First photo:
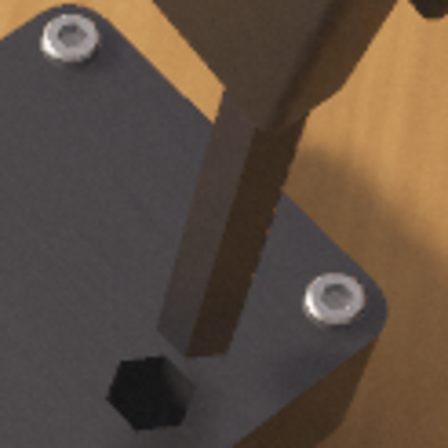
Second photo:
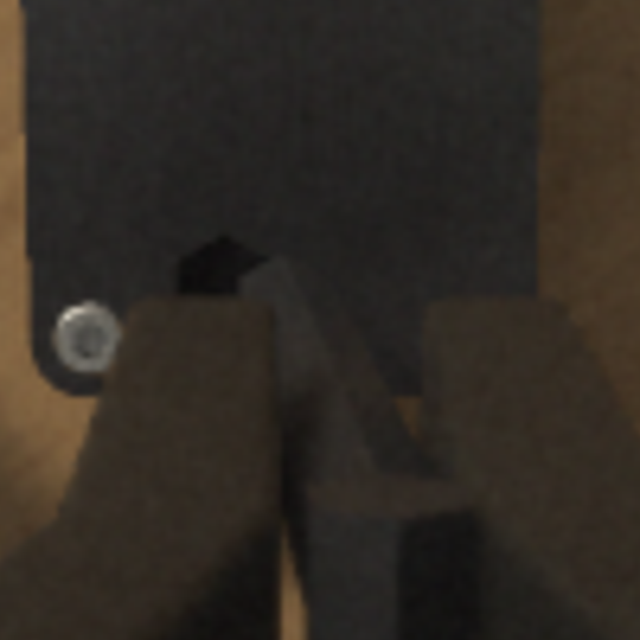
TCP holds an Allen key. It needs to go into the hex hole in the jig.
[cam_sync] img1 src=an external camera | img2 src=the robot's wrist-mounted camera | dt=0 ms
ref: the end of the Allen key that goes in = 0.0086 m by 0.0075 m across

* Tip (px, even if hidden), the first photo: (196,328)
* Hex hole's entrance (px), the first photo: (150,393)
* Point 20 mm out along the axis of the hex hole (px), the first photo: (177,289)
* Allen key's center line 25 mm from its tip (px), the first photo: (243,175)
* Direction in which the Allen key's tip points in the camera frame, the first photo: [-0.04, 0.40, 0.92]
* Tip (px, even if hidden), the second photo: (283,302)
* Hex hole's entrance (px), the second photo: (224,288)
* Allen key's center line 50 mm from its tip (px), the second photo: (332,435)
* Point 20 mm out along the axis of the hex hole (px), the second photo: (220,332)
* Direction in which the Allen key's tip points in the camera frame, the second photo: [-0.05, -0.17, 0.98]
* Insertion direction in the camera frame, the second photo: [0.00, -0.19, 0.98]
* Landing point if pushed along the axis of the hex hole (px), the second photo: (282,286)
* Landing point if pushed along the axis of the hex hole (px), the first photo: (186,365)
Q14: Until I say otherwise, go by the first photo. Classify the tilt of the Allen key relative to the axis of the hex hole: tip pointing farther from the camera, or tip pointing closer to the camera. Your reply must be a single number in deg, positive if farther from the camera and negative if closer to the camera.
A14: -3
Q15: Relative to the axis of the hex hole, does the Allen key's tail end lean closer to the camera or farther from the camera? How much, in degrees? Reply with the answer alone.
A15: Farther, 3 deg
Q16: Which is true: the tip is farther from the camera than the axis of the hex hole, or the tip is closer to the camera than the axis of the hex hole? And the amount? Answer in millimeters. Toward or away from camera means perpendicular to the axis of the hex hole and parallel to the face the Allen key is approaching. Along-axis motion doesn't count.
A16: Farther, 4.2 mm
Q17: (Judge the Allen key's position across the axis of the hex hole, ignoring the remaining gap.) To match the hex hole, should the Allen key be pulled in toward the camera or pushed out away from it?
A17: Pulled in
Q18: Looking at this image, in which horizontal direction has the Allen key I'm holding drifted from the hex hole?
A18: To the right.
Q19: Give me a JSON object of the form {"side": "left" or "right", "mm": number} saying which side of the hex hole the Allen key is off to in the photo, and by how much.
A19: {"side": "right", "mm": 2.8}
